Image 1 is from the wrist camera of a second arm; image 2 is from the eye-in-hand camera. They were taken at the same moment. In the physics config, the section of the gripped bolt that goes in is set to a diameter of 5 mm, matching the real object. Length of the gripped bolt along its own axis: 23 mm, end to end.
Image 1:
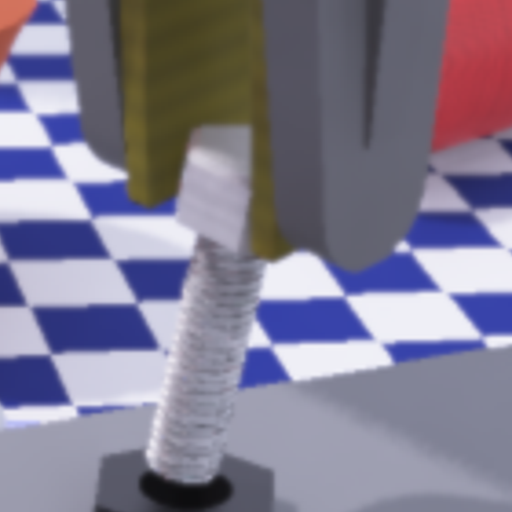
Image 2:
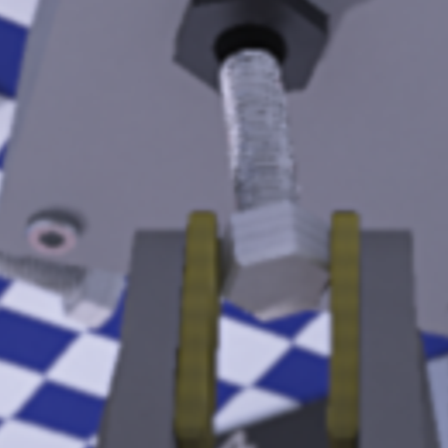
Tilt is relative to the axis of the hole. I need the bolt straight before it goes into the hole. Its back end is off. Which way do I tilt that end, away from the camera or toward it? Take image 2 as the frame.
Away from the camera.
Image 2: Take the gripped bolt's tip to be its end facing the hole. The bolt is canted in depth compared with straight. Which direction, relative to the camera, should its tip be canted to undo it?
Toward the camera
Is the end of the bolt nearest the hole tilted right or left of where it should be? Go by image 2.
left
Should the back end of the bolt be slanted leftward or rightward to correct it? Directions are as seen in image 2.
It should be slanted leftward.
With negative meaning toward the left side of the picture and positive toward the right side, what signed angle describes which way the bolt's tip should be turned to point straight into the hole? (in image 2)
+8°
